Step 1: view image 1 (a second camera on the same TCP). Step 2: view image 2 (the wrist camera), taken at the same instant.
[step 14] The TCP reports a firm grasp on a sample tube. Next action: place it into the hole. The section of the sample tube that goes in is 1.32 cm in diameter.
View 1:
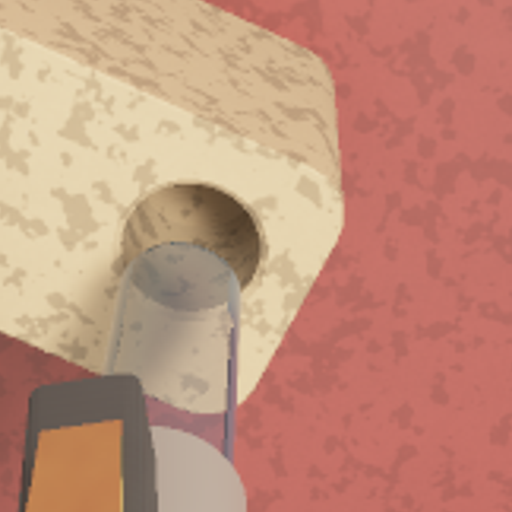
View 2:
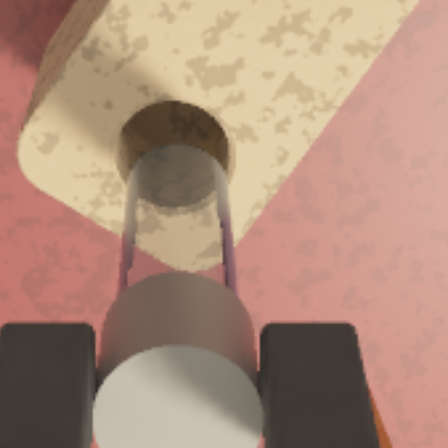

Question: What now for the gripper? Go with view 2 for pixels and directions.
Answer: It's lined up and straight, so guide it straight in.
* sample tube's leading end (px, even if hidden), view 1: (179, 294)
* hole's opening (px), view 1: (190, 251)
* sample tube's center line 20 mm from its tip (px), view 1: (168, 389)
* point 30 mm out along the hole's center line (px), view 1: (173, 385)
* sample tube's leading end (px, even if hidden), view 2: (177, 188)
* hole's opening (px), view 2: (172, 157)
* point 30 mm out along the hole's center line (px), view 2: (171, 252)
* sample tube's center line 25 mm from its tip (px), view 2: (177, 276)
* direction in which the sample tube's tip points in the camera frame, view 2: [0.00, -0.36, 0.93]
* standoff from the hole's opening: 12 mm
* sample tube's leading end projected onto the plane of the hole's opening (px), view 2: (177, 154)
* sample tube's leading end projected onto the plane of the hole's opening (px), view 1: (185, 246)
